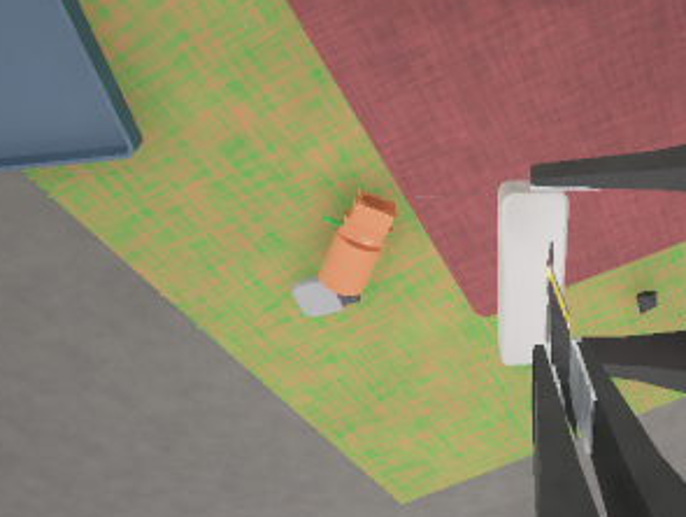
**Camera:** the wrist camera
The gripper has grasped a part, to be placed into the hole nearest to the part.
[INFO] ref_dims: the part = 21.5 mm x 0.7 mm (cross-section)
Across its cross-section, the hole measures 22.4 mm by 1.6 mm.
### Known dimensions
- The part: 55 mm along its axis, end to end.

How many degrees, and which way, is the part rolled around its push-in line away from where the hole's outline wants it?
20° counterclockwise.
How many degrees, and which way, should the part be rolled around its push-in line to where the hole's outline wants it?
20° clockwise.
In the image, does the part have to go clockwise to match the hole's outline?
Yes.
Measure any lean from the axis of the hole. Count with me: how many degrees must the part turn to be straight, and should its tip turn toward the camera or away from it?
5 degrees, away from the camera.
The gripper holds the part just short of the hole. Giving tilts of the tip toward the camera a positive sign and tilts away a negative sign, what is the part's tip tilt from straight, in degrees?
+5°
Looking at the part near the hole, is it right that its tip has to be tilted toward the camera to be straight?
No
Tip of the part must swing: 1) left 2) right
1
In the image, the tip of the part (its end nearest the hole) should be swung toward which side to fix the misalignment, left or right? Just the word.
left
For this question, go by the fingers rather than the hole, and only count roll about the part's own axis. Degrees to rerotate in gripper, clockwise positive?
+21°
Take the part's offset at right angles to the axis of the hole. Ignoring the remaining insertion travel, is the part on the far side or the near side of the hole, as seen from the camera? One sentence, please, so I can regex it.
It is on the near side.
